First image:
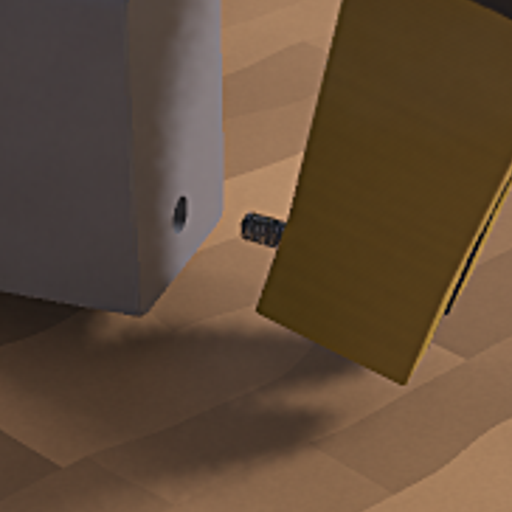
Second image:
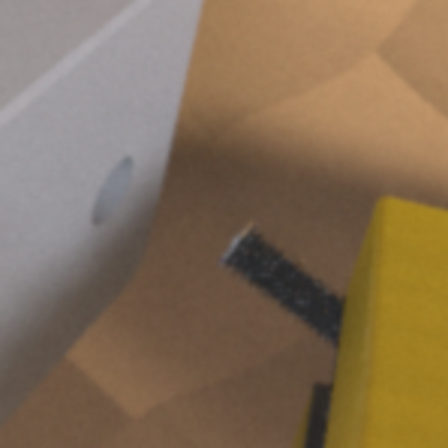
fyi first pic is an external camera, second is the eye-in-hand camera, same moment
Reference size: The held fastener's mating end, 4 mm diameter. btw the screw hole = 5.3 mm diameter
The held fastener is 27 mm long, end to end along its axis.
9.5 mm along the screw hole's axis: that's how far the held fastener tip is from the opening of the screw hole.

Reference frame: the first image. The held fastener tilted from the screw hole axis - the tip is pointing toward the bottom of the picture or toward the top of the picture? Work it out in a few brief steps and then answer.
Tip at (247, 225)
10 mm back along its center line: (310, 243)
If it were straight, that would be at (318, 237)
The difference has a component of 7.3 px toward the bottom of the picture
At about 7.56 px/mm, that's 7.3 / 7.56 = 1.0 mm
Its back end leans asin(1.0 / 10) = 6° that way, so its tip points toward the top of the picture
Final answer: up
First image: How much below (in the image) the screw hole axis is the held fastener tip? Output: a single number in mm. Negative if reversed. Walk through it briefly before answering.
Tip at (247, 225), screw hole at (180, 215)
Gap along the axis ≈ 9.5 mm
Pushed straight in, it lands at (181, 214)
Its miss has a component of 1.3 px toward the top of the picture
Scale that way ≈ 7.41 px/mm
Offset = 1.3 / 7.41 = 0.2 mm
Final answer: -0.2
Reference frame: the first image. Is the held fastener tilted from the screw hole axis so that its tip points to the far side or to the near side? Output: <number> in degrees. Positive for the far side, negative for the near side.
13
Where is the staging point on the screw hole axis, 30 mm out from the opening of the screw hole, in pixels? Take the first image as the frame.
(392, 252)
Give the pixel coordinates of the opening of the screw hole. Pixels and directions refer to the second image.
(112, 191)
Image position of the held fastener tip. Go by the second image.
(234, 243)
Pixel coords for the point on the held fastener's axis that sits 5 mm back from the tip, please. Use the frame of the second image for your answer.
(292, 287)
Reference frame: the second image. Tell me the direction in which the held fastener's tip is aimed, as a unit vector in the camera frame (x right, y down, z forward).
[-0.80, -0.60, 0.03]
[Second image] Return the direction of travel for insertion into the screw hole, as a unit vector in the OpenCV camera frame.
[-0.90, -0.40, 0.14]
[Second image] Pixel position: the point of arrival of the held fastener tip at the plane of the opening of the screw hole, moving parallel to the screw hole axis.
(114, 185)
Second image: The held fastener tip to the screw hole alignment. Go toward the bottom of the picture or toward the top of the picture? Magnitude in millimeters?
down, 0.4 mm
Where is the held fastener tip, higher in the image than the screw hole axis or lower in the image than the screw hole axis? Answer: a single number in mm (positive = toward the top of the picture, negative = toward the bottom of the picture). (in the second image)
0.4
